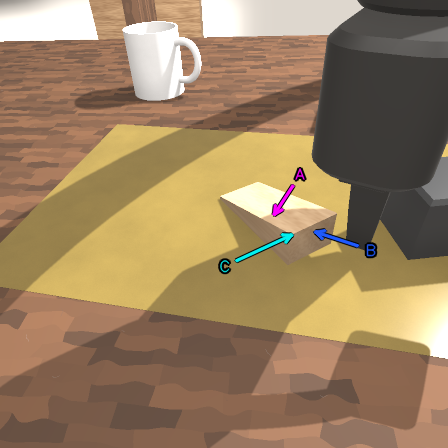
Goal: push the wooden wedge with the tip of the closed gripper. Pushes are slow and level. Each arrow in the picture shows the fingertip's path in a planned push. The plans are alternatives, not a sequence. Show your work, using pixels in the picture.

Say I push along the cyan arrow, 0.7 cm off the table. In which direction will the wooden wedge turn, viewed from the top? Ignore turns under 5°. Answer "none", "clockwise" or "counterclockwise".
Center of mass: (281, 218)
Path: (236, 260) to (291, 235)
Looking along the push, its line passes 1.8 cm right of the center of mass.
Pushing on the right turns it counterclockwise.
Answer: counterclockwise

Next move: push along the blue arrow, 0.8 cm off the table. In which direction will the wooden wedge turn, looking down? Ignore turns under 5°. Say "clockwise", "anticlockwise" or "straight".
Center of mass: (281, 218)
Path: (357, 245) to (315, 232)
The line of the push goes through the center of mass.
That leaves almost no lever to turn it.
Answer: straight
